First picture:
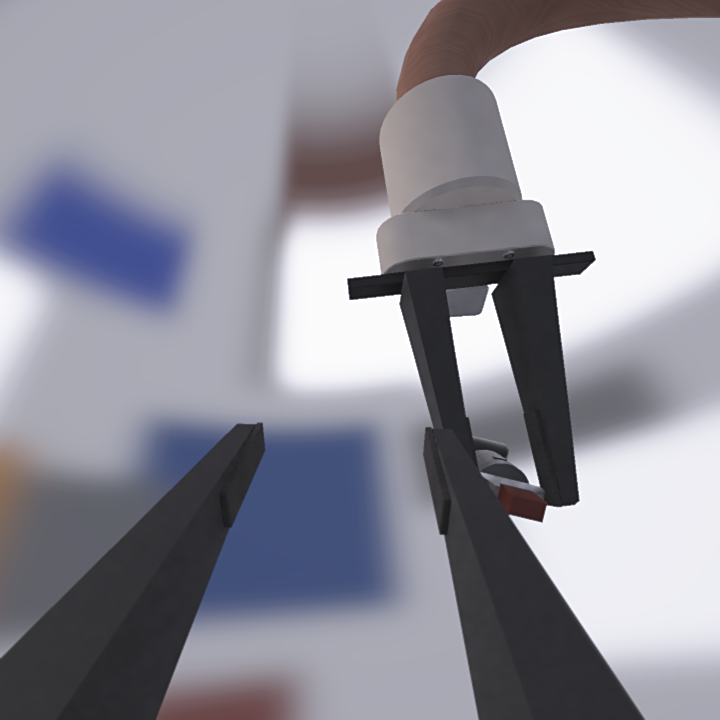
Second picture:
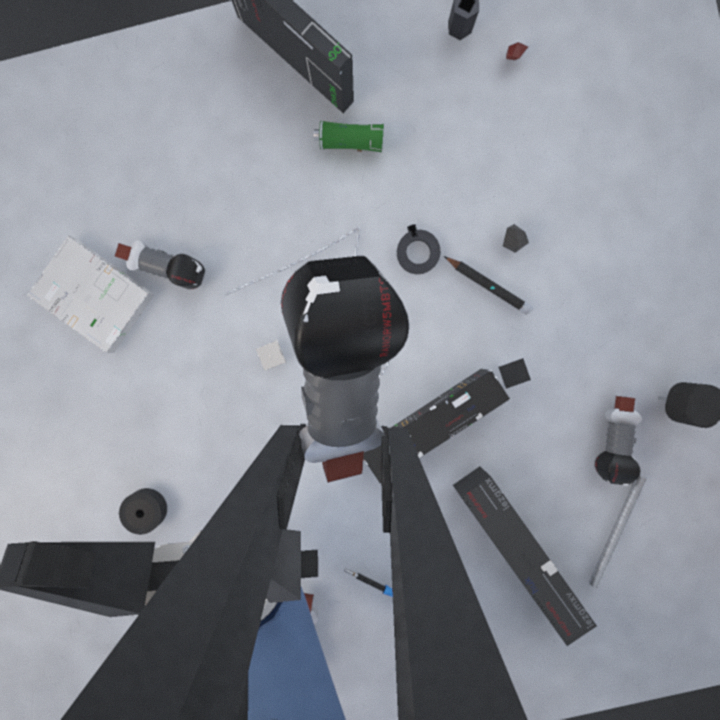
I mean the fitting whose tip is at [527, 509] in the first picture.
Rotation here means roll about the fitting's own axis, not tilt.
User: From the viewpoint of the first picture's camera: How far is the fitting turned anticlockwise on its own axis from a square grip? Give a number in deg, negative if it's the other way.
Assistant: -20
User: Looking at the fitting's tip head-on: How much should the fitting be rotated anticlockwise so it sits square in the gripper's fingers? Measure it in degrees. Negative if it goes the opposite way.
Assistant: 20
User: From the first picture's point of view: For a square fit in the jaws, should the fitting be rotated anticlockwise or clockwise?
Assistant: anticlockwise
